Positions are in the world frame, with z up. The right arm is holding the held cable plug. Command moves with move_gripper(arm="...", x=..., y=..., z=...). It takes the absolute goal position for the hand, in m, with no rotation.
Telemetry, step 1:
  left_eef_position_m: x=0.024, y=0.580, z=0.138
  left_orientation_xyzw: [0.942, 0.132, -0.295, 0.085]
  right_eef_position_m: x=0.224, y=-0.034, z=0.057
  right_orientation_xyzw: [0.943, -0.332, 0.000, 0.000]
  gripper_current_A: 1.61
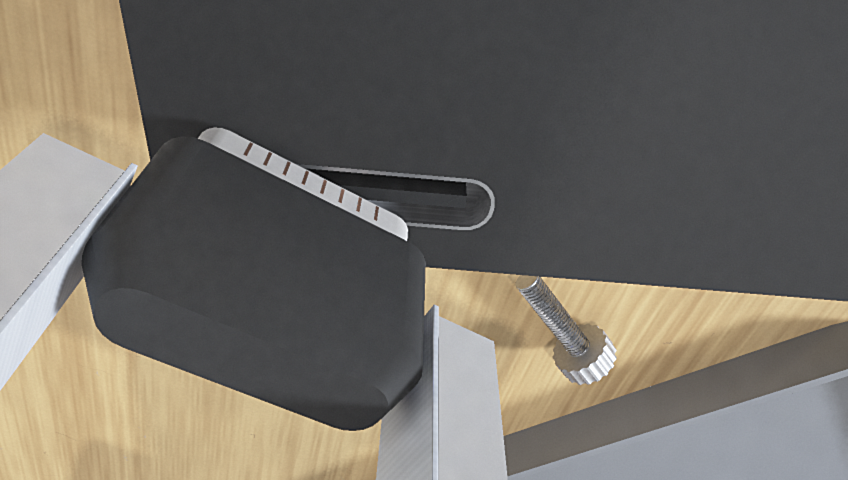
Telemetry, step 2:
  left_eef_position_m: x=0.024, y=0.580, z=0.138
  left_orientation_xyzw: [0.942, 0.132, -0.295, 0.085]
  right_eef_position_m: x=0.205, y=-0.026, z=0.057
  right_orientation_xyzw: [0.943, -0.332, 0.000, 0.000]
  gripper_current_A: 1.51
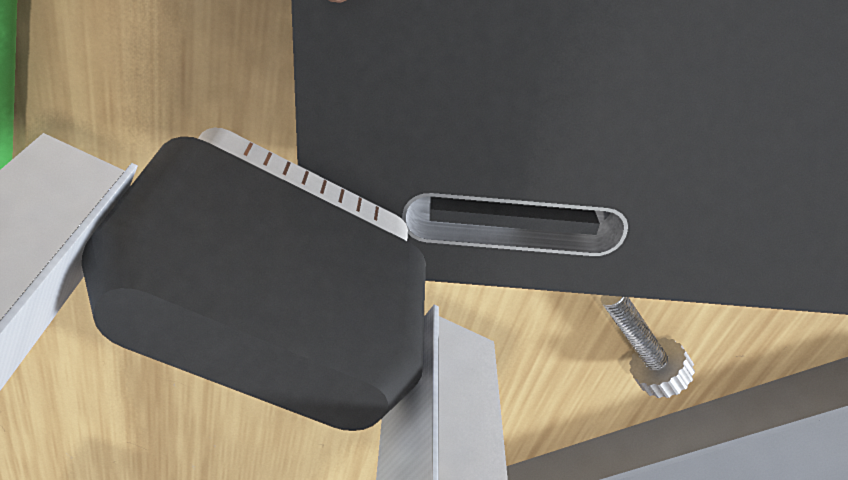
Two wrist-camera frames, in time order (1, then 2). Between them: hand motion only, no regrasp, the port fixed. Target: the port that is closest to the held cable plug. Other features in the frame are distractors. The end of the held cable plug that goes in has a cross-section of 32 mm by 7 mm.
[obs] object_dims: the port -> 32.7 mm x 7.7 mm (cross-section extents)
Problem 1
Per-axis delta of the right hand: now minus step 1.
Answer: x=-0.019, y=0.008, z=0.000
